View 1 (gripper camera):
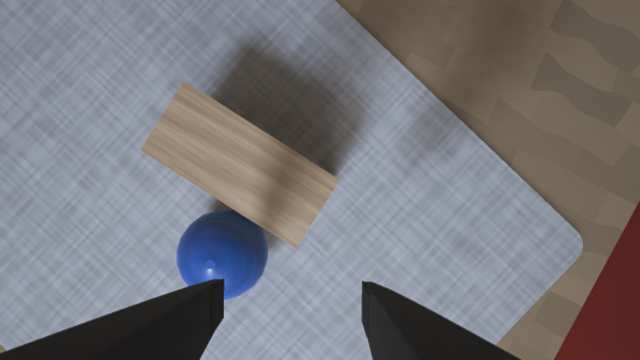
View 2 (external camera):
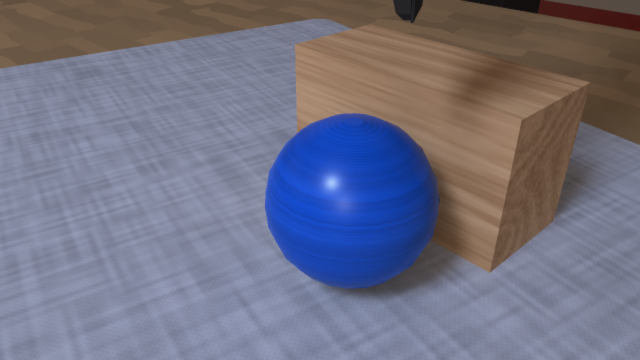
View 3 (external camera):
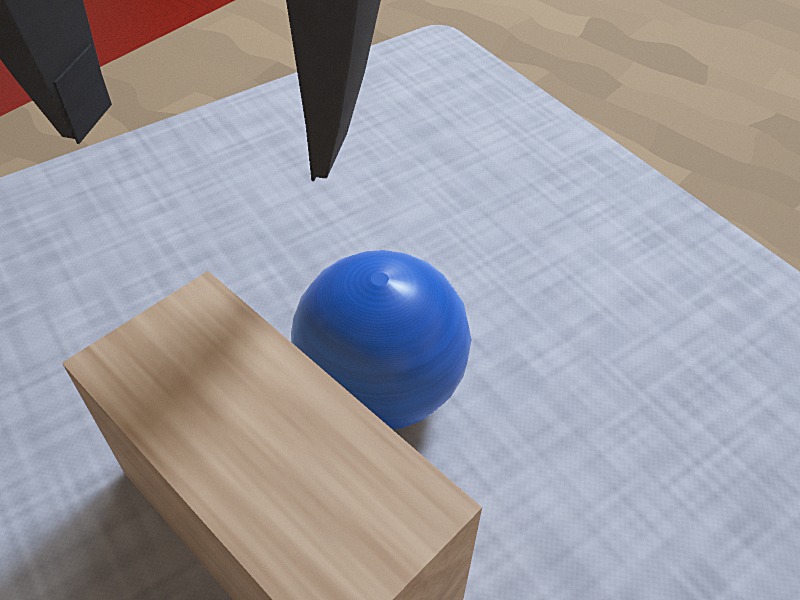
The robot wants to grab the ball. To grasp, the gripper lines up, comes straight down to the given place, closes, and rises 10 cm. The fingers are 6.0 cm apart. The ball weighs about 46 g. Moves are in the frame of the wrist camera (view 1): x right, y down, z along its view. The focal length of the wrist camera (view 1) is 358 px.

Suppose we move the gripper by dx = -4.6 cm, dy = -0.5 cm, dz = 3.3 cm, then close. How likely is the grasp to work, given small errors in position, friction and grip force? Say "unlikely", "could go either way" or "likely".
unlikely

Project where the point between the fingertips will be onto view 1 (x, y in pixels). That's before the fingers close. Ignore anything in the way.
(210, 269)
